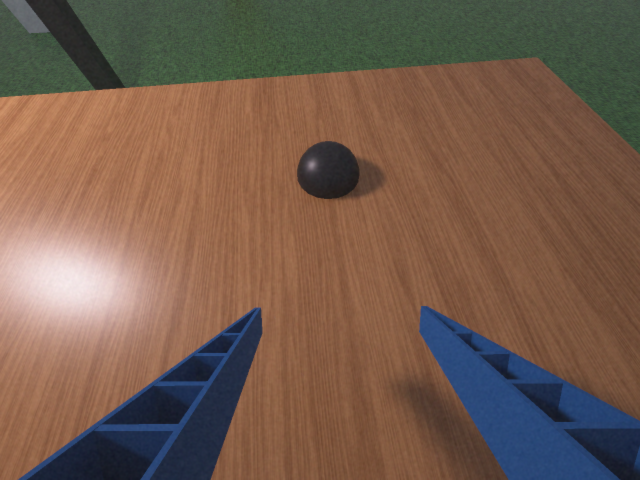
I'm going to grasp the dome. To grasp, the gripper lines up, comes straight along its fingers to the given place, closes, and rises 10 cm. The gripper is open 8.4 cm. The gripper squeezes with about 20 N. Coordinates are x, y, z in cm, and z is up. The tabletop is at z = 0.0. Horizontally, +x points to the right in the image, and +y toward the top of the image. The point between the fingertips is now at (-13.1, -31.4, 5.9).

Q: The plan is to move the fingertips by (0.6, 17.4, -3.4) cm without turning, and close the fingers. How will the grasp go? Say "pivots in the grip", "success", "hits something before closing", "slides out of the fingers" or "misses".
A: slides out of the fingers

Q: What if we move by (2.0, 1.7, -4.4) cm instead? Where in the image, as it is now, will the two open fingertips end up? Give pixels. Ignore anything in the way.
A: (304, 308) and (422, 307)

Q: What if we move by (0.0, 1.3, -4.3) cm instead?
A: (276, 314) and (395, 313)
